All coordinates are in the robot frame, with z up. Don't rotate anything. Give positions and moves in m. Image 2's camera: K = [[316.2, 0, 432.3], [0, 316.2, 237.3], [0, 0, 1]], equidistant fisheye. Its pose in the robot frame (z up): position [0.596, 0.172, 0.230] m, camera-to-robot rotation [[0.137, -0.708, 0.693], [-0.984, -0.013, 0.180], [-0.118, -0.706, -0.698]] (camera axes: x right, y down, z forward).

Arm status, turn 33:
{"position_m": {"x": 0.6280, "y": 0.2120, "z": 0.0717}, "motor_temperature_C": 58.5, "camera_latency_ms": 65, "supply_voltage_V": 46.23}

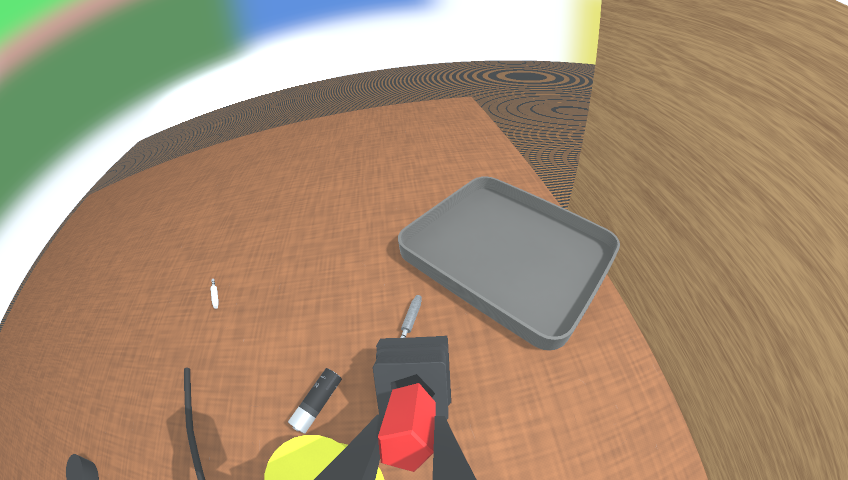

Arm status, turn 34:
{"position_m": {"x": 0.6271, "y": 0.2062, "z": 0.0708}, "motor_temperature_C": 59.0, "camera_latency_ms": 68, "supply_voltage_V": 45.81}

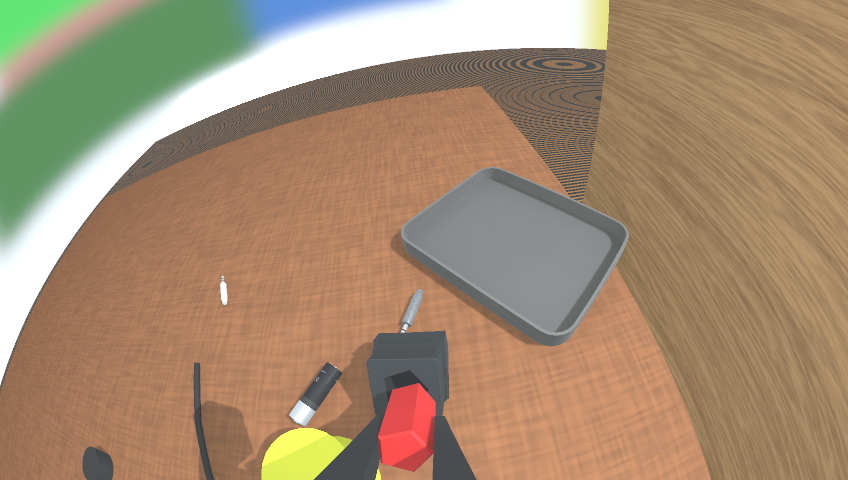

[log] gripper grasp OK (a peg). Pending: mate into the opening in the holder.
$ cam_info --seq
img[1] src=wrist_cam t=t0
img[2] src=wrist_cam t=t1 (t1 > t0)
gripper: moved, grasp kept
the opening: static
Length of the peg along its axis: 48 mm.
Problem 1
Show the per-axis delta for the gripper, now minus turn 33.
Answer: {"x": -0.0009, "y": -0.0058, "z": -0.0009}
